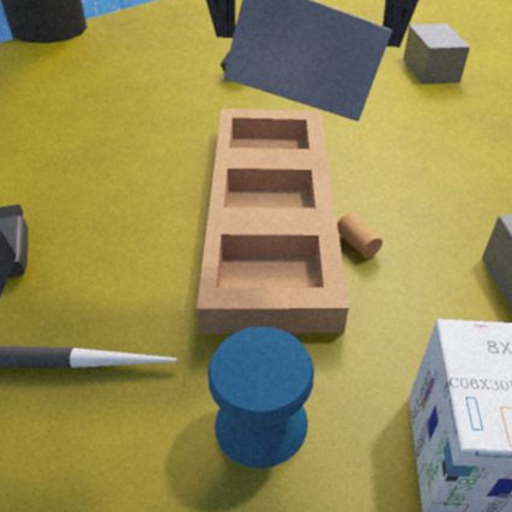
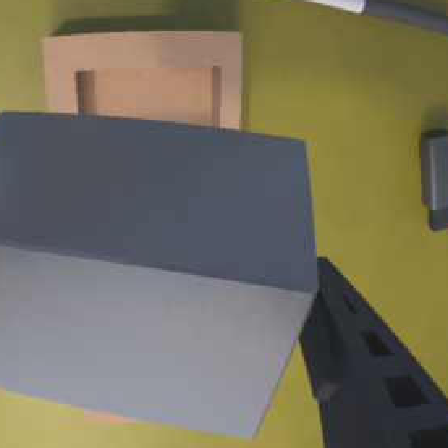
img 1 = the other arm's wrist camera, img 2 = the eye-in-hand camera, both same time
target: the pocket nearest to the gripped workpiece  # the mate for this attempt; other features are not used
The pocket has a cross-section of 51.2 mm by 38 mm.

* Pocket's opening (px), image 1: (270, 259)
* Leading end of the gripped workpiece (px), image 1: (290, 91)
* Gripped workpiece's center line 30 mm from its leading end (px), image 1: (316, 8)
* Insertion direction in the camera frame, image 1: [-0.06, 0.71, 0.70]
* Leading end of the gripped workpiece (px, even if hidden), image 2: (146, 207)
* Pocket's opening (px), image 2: (149, 118)
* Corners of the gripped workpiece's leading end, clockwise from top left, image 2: (6, 111), (301, 141), (264, 294), (36, 259)
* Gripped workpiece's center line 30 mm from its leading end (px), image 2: (101, 341)
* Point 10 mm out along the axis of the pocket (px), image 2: (152, 124)
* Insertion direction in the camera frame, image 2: [-0.04, -0.52, 0.85]
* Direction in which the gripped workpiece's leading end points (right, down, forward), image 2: [0.22, -0.73, 0.65]
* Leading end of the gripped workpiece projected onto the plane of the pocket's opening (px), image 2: (130, 115)
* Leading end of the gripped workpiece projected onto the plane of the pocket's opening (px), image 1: (284, 261)
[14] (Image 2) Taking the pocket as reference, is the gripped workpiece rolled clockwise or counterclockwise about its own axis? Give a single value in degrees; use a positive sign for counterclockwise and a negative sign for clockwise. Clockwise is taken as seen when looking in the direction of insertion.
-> -3
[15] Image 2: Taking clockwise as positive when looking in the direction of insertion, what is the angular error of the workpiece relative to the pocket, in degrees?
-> 3°
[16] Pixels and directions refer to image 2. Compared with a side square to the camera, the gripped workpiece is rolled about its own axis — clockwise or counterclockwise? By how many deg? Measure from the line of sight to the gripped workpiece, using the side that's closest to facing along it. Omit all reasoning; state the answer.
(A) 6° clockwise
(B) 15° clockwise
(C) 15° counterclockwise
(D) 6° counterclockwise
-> C
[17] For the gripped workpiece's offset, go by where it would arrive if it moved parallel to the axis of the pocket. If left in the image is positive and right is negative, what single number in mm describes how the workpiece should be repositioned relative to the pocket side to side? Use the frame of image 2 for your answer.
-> -7 mm
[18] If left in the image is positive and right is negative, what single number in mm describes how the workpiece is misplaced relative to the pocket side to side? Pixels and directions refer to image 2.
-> +7 mm
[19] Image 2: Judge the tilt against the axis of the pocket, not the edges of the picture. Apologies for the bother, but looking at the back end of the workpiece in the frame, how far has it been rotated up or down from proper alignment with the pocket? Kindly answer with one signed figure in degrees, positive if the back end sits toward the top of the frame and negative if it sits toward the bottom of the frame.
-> -16°
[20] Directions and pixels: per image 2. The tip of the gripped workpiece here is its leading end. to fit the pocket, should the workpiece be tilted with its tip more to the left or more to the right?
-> left
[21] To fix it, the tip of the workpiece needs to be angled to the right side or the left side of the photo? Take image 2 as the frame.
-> It needs to be angled to the left side.
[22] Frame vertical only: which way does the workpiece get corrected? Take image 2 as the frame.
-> Toward the bottom
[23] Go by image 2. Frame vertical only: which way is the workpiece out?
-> Toward the top
